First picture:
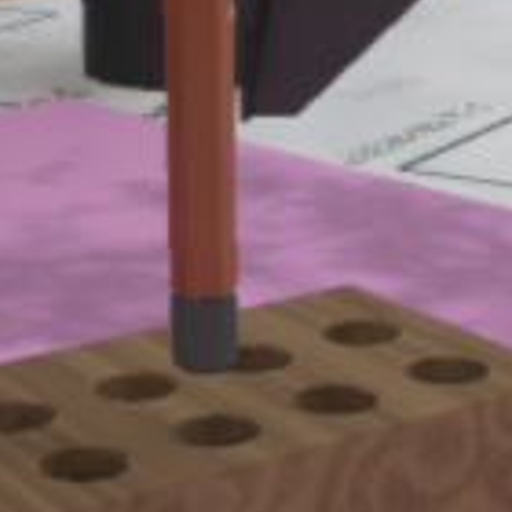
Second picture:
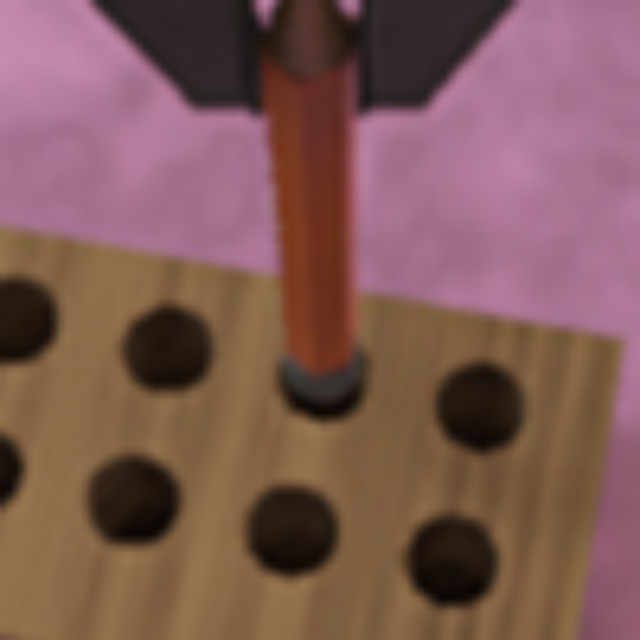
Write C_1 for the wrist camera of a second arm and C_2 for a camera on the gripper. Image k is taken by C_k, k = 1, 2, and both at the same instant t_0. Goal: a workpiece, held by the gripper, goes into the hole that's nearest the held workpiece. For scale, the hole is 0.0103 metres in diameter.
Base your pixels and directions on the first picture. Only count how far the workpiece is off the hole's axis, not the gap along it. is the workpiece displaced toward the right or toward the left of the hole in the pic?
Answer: toward the left
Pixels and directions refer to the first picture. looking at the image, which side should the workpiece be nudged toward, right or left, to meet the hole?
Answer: right
